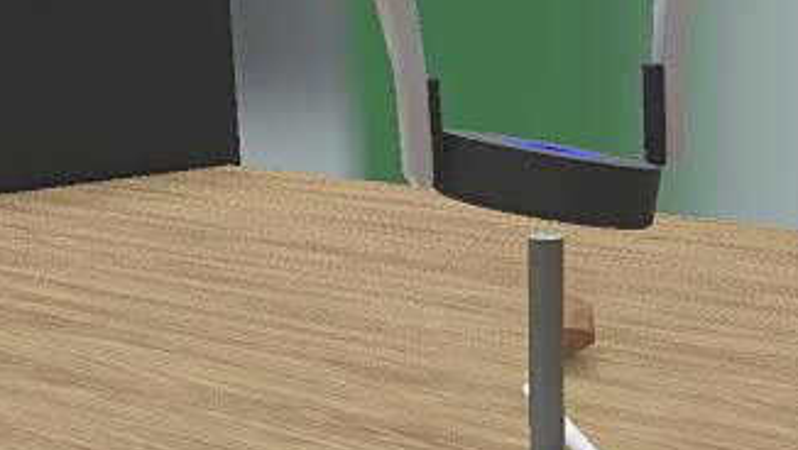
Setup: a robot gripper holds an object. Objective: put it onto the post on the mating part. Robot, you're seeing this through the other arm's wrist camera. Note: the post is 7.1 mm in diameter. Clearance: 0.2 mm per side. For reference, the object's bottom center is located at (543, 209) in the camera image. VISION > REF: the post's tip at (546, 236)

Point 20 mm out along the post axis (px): (545, 131)
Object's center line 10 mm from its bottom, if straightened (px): (542, 151)
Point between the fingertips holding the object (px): (549, 174)

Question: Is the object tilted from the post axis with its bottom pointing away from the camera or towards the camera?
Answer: Towards

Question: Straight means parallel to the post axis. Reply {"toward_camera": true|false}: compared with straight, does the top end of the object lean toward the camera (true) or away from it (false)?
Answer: {"toward_camera": false}
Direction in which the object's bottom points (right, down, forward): [-0.17, 0.96, 0.21]
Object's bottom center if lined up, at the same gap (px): (545, 188)

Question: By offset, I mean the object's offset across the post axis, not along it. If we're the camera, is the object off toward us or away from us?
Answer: toward us

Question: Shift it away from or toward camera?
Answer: Away

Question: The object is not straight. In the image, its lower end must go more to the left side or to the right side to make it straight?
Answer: right
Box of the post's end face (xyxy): [527, 233, 564, 239]
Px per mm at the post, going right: 5.2
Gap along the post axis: 9.1 mm
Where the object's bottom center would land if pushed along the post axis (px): (543, 261)
